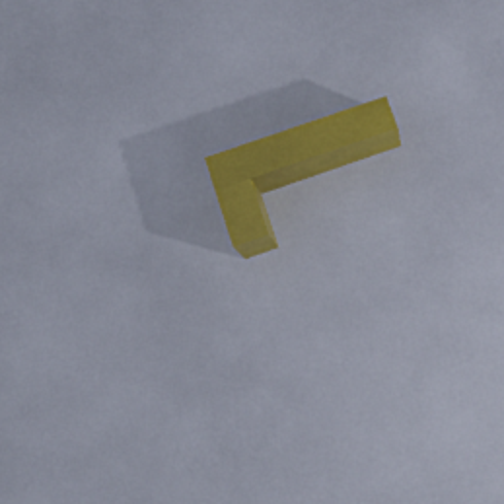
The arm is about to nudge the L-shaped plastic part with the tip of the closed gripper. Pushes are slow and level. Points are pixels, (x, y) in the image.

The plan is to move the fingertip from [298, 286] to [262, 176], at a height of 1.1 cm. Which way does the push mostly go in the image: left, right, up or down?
up

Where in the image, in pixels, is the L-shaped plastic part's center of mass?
[292, 167]

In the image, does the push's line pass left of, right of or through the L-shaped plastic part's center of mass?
Left of it

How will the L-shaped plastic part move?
It slides, and turns clockwise by about 20° (seen from above).
